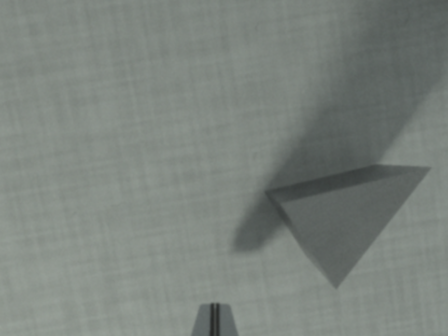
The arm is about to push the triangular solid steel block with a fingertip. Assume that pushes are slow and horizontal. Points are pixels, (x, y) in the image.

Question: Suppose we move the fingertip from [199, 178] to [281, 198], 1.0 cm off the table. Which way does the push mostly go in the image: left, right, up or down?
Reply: right

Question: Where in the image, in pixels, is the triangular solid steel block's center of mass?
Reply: [329, 211]

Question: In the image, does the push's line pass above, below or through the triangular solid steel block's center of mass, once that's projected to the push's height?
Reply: Through it

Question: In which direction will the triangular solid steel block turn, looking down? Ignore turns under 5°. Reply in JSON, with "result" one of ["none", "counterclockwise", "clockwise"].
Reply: {"result": "none"}
